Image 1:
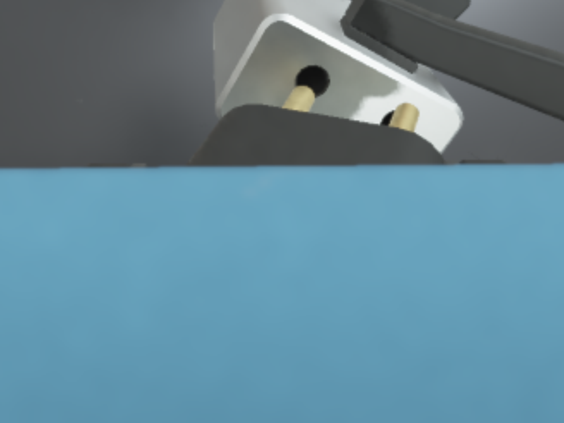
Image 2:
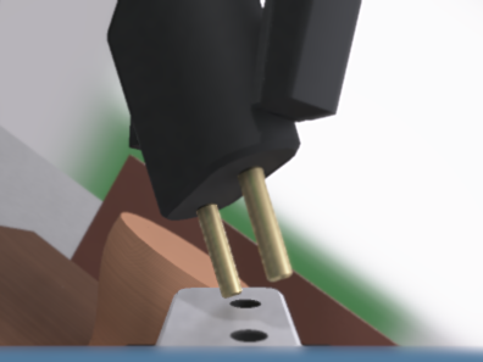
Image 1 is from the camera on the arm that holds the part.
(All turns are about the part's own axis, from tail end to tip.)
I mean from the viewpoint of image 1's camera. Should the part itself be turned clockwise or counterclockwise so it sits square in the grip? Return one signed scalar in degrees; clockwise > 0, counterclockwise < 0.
-1.6
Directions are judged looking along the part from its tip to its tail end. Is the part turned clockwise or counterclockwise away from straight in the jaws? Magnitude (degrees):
1.6° counterclockwise
